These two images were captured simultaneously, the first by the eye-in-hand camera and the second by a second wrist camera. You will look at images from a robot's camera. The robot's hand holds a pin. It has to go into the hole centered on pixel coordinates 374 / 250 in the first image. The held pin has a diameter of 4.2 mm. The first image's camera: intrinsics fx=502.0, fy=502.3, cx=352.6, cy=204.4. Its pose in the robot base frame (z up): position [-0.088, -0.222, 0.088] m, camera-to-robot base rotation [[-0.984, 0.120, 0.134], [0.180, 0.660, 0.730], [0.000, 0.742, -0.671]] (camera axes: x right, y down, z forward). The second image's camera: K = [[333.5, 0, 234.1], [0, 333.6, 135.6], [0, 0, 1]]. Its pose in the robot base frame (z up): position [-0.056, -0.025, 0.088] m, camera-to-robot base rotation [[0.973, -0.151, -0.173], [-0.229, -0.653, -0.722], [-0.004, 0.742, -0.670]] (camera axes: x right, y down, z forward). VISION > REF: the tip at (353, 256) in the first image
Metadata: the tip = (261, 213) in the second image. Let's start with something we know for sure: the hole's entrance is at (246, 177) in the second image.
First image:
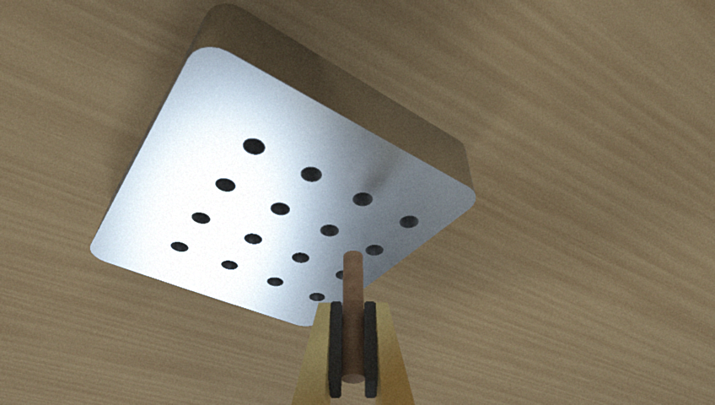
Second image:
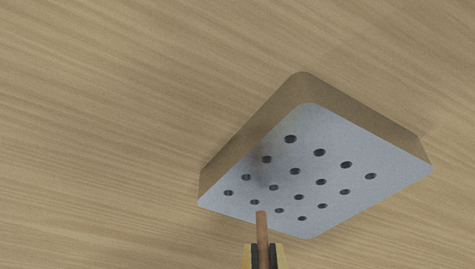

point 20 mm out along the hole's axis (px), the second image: (247, 226)
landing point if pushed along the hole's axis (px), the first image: (353, 222)
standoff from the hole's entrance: 9.4 mm
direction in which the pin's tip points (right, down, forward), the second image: [0.00, -0.74, 0.67]
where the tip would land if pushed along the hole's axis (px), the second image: (259, 191)
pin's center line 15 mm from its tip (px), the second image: (263, 251)
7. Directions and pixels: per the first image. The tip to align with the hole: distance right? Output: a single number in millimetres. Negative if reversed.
4.8
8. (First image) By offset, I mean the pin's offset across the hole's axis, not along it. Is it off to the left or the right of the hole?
left
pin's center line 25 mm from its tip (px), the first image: (353, 370)
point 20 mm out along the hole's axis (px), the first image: (377, 325)
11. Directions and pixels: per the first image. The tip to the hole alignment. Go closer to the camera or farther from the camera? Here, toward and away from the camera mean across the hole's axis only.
farther
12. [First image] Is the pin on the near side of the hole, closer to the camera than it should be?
Yes
